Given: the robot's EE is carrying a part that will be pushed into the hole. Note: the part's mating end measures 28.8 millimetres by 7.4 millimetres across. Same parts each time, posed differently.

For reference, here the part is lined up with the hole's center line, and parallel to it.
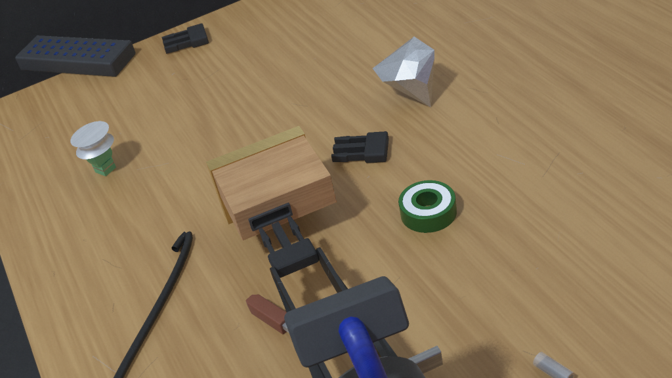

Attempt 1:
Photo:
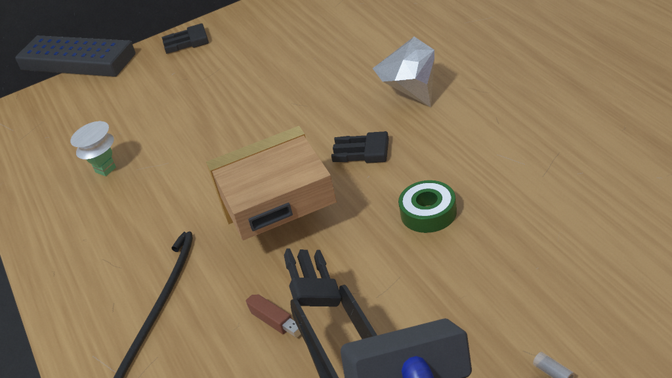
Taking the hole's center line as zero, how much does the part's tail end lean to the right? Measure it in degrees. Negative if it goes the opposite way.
-8

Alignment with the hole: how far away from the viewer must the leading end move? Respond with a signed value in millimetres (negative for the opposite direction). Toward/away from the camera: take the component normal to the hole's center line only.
2.1

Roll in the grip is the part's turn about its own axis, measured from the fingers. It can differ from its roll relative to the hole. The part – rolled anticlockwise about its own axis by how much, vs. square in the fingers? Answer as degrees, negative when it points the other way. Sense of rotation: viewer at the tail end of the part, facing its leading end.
-17

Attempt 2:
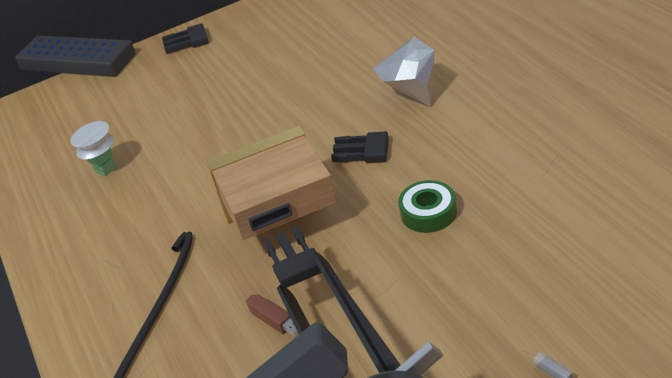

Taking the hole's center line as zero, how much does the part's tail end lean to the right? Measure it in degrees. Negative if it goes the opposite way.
0

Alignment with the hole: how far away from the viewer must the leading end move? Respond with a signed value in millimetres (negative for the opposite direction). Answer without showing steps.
0.4

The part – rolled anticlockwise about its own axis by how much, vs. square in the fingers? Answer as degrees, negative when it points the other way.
-28

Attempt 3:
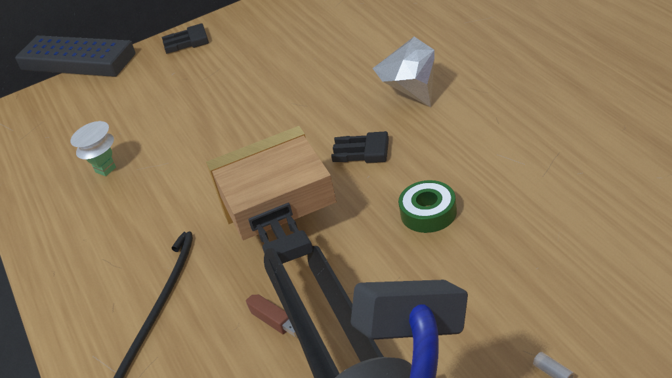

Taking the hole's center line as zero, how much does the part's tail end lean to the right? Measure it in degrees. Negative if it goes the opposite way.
0

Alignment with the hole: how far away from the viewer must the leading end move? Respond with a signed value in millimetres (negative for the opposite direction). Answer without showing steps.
-2.4

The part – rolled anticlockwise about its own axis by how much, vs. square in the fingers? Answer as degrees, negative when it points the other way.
24

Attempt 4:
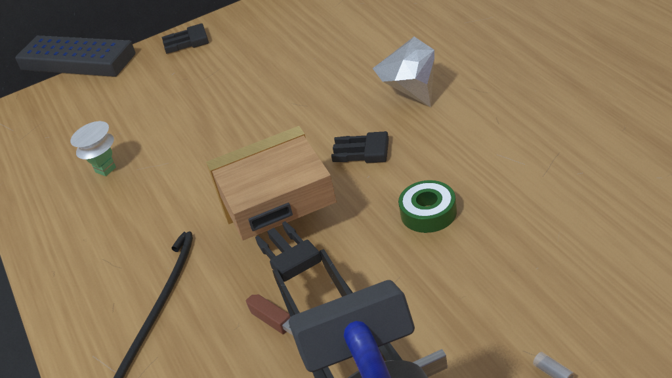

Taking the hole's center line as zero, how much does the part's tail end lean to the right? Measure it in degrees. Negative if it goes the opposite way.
9

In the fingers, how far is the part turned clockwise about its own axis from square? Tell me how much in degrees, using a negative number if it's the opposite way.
0

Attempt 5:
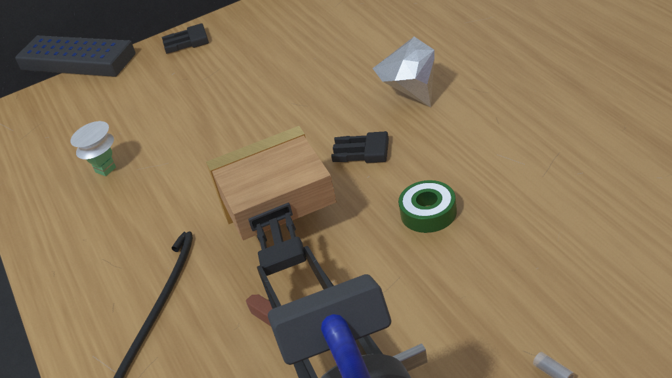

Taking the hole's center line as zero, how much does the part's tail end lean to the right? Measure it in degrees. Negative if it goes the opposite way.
-11

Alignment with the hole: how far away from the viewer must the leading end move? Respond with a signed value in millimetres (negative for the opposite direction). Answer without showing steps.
-0.5

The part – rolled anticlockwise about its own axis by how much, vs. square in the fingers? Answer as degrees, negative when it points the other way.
8

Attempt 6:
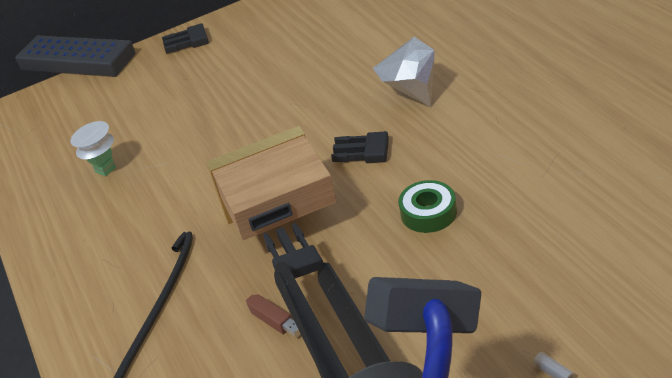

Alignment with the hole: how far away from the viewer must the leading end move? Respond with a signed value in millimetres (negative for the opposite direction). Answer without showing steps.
-5.8

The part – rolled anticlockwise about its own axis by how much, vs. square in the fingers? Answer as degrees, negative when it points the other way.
25

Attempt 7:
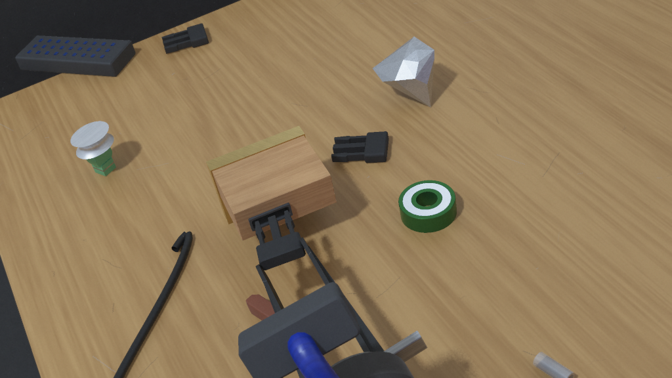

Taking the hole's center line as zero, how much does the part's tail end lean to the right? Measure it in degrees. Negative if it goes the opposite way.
-9

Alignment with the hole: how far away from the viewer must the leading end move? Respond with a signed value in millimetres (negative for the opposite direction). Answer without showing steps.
5.7

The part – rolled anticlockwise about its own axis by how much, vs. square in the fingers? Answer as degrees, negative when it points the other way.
-8
